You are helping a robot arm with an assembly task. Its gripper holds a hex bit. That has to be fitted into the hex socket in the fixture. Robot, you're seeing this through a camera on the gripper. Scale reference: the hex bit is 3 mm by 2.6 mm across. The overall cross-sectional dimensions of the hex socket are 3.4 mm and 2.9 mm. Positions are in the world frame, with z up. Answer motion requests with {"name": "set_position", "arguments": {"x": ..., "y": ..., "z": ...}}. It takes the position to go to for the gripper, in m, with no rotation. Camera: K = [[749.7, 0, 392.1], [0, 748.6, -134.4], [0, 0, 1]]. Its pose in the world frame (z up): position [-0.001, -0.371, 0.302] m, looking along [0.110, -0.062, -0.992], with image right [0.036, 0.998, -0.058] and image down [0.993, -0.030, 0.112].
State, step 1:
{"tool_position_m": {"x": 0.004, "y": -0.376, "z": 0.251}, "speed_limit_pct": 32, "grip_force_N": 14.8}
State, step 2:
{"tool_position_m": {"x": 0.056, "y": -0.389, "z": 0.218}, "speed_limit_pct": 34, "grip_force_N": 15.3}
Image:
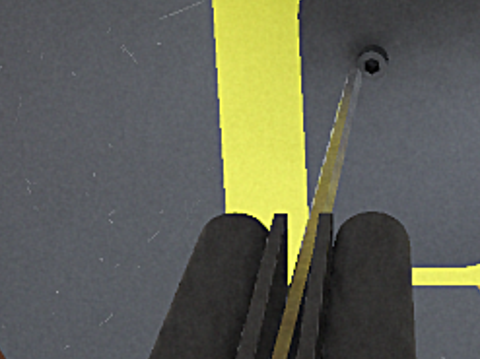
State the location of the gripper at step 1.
{"x": 0.004, "y": -0.376, "z": 0.251}
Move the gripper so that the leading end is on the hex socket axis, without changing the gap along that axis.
{"name": "set_position", "arguments": {"x": 0.055, "y": -0.386, "z": 0.218}}
